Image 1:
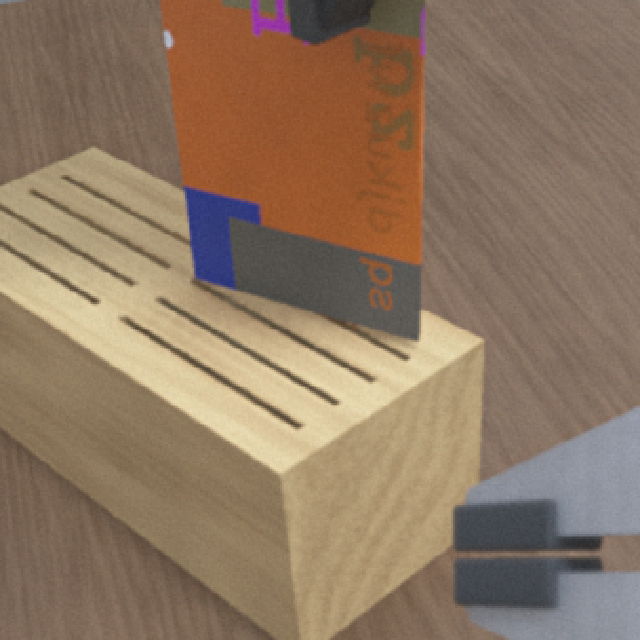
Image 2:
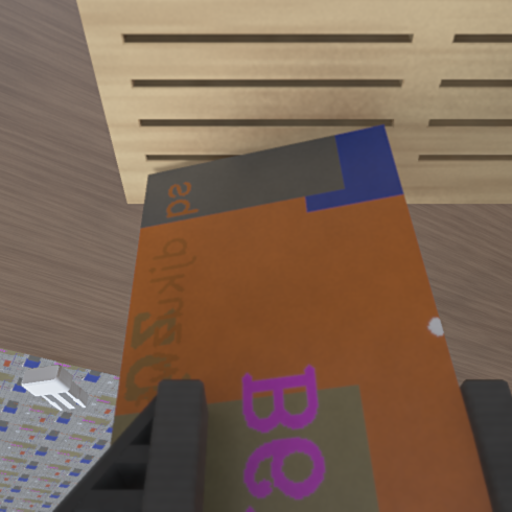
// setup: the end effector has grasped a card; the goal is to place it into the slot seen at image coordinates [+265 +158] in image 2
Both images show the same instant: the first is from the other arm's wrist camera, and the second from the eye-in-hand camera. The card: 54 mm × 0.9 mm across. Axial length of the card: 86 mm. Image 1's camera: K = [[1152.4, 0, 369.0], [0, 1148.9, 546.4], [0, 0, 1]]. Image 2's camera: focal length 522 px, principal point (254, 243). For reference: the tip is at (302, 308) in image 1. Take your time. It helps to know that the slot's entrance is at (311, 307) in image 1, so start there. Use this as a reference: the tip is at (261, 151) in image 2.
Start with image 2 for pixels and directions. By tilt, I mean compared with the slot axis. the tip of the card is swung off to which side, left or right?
left
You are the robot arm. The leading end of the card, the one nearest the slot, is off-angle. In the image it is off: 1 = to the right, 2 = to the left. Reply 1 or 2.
2
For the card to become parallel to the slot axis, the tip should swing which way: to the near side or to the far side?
far side
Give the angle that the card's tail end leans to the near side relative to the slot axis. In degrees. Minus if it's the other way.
-3
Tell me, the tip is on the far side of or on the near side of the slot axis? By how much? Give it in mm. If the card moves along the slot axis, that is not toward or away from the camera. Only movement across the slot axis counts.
near side, 3.3 mm
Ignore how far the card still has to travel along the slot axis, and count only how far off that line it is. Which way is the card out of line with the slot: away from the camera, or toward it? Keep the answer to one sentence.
It is out of line toward the camera.
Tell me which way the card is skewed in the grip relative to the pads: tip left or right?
left
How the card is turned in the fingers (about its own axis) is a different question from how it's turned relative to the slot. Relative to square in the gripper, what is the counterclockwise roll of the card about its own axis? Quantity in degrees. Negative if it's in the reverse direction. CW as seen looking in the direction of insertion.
14
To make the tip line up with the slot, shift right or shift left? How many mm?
right, 0.9 mm
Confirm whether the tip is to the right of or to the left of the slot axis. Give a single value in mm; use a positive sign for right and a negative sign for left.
-0.9
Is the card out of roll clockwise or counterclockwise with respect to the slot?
counterclockwise
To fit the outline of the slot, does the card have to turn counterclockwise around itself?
no
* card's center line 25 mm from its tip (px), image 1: (295, 191)
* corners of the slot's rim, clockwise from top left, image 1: (224, 264), (230, 261), (409, 355), (403, 359)
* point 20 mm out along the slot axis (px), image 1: (304, 219)
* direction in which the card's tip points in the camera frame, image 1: [0.02, 0.76, 0.65]
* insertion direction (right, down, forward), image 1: [0.04, 0.71, 0.70]
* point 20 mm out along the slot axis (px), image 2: (267, 220)
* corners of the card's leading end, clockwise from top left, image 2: (153, 172), (377, 125), (377, 128), (155, 175)
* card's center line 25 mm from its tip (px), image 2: (266, 238)
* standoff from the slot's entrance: 1.6 mm
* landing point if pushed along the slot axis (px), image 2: (261, 146)
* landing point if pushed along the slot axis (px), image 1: (303, 315)
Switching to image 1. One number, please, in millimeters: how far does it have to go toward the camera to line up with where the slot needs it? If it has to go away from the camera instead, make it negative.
-2.9 mm
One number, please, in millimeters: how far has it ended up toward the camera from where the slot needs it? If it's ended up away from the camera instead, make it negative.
+2.9 mm
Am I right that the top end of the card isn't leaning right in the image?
No
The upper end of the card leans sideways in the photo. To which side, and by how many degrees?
Right, 2°
